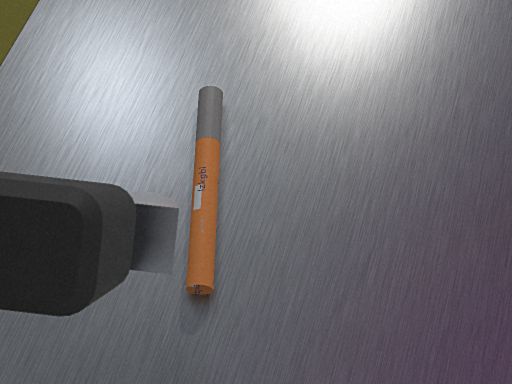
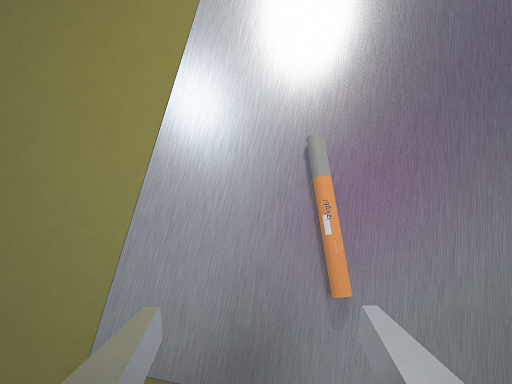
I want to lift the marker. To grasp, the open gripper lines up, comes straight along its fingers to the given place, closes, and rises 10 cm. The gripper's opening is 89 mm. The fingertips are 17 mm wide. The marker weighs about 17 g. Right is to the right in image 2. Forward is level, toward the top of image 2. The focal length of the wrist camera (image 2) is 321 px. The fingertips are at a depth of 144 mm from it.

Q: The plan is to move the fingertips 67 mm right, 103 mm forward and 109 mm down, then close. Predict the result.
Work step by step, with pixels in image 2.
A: Open fingertips: (285, 182) and (388, 181)
Their height above the table: 11 mm
Way in: clear.
The fingers overlap it by 10 mm from their tips.
Width at the pads: 15 mm
Once gripped, the pads press on it about 5° from head-on.
Weight: about 17 g
Center of mass: (327, 210)
The pads can hold that.
Answer: It's held firmly, and lifts cleanly.
